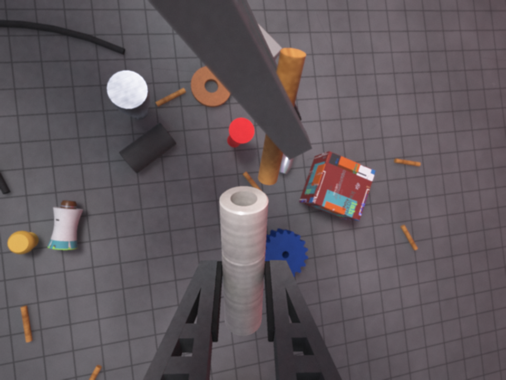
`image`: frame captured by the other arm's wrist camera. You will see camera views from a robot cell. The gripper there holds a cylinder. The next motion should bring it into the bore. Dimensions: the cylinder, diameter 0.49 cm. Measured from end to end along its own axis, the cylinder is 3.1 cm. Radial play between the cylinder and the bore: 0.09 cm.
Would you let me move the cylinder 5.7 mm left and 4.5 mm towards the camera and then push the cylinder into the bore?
No. Tilt the cylinder's tail end 6 deg left and 9 deg away from the camera, pivoting on its leading end. Then make that move, and slide it straight in.
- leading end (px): (267,178)
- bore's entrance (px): (243,198)
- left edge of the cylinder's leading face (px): (257,177)
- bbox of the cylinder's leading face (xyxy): [258, 172, 277, 185]
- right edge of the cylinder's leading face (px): (277,179)
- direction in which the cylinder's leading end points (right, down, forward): [-0.12, 0.74, 0.66]
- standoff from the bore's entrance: 3.1 mm
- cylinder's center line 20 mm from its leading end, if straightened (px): (271,99)
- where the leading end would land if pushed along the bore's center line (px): (267,189)
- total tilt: 11 deg
